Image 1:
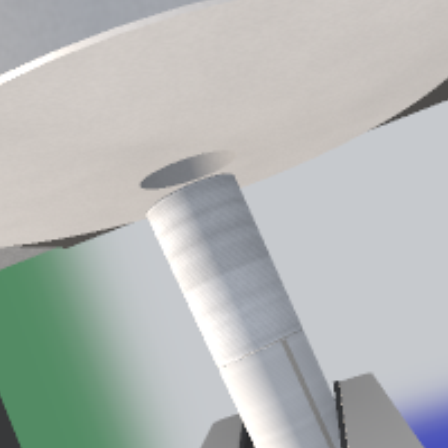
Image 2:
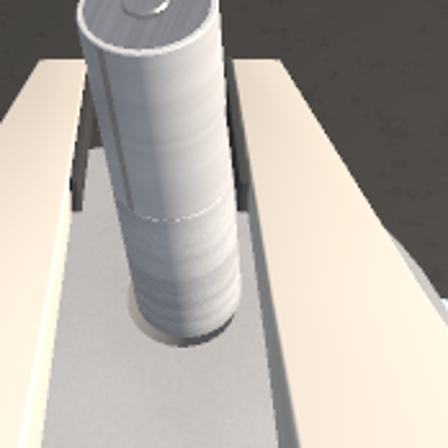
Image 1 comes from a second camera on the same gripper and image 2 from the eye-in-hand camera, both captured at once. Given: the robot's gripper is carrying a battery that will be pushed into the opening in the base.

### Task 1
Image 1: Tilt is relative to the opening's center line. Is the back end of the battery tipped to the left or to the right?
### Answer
right
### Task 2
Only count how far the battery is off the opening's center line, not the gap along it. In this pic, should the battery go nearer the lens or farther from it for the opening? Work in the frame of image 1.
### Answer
Farther
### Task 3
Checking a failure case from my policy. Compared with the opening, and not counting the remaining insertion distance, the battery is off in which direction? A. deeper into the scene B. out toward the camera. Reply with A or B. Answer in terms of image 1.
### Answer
B
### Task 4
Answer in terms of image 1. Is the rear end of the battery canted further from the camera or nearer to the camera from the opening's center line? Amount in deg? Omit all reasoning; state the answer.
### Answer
1.4 degrees nearer
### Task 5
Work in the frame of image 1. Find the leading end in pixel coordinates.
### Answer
[190, 194]
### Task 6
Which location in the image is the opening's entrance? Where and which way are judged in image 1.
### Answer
[188, 170]
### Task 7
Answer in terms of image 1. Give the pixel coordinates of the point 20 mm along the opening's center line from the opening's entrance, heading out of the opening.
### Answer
[223, 271]
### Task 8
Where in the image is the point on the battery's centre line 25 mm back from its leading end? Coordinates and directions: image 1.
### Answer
[245, 315]
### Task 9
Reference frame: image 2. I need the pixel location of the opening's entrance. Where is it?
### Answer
[181, 297]
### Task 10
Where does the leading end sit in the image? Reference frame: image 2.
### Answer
[188, 291]
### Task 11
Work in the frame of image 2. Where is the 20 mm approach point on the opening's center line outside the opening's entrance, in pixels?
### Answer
[183, 228]
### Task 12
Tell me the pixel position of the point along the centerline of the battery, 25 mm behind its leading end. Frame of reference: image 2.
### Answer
[175, 200]
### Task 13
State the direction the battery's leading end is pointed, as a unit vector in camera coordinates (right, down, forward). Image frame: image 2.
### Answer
[0.10, 0.72, 0.69]
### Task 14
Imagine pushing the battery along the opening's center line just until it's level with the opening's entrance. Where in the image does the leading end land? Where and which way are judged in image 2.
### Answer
[187, 305]
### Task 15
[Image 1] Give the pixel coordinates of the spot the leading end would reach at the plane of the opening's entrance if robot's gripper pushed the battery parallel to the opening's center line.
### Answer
[181, 171]
